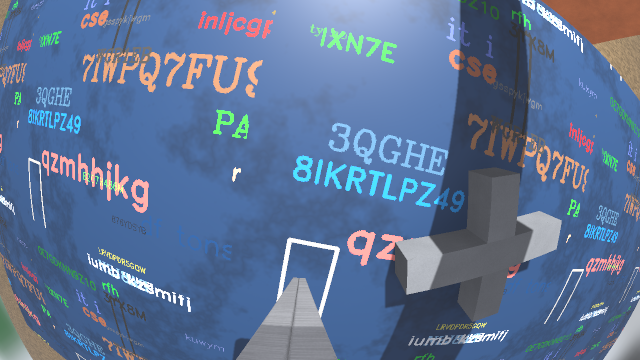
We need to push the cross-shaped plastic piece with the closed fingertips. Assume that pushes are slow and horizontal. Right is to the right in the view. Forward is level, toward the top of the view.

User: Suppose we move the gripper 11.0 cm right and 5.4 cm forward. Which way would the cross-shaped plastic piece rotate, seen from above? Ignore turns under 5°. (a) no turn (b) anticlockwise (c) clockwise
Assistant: c

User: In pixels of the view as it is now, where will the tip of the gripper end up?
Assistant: (509, 180)

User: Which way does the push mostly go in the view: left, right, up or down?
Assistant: right

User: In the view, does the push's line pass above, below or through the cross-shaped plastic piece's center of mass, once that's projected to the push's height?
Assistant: Above it
